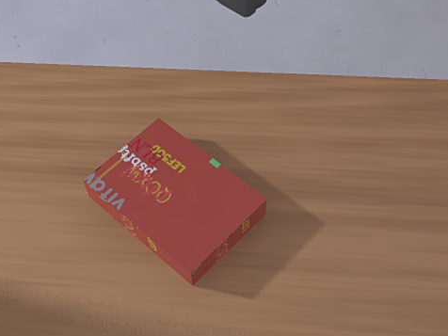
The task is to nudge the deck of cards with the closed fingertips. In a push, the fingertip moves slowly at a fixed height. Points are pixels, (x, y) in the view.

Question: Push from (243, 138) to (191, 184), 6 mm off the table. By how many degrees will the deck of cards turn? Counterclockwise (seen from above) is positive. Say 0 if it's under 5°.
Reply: 0
